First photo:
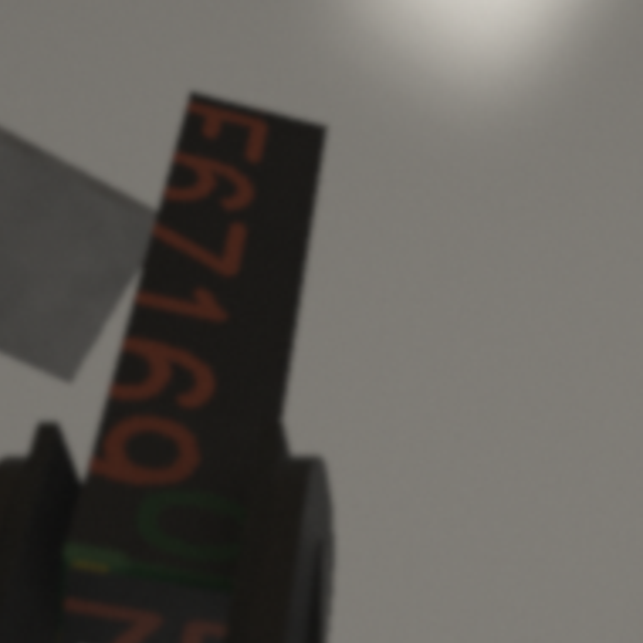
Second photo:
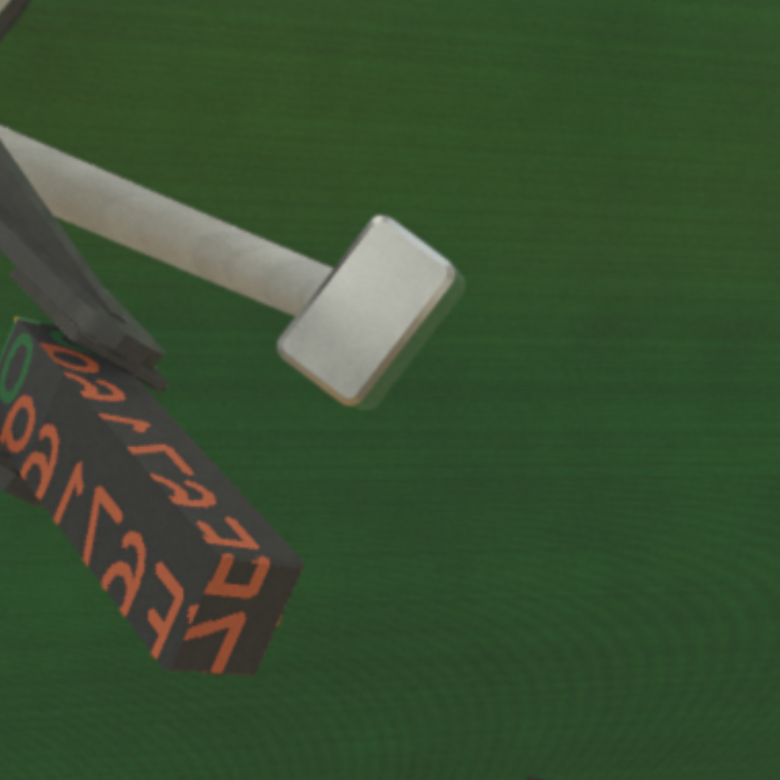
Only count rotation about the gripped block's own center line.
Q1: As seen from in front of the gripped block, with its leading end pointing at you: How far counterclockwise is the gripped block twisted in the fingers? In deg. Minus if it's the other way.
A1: +17
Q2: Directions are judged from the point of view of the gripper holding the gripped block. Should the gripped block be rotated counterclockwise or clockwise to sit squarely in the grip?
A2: counterclockwise
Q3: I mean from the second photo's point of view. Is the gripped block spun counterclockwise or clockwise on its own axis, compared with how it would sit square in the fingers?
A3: counterclockwise
